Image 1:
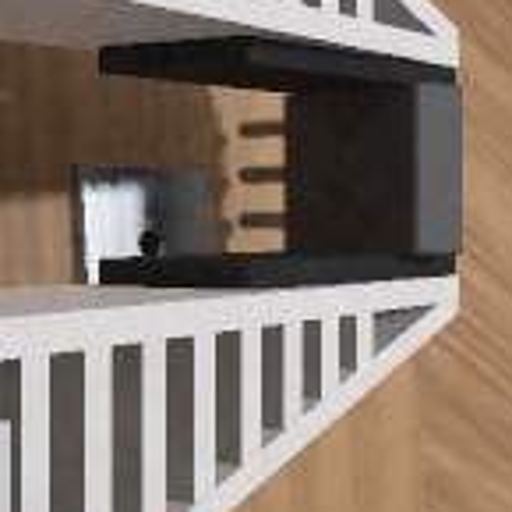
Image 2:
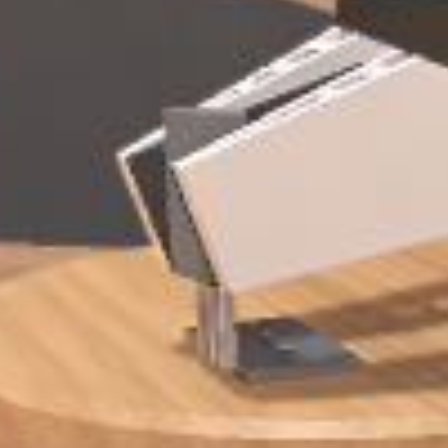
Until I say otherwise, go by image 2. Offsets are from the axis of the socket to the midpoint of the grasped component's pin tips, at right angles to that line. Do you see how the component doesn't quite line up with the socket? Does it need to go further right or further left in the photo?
It needs to go further right.

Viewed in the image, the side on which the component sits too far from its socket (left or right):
Left

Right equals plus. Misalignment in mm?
-7 mm

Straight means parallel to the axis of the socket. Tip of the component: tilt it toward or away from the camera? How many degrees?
Away, 6°

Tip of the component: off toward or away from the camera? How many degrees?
Toward, 6°

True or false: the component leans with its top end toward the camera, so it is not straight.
False

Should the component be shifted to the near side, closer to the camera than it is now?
No

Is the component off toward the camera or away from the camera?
toward the camera

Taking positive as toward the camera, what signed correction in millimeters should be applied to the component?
-16 mm
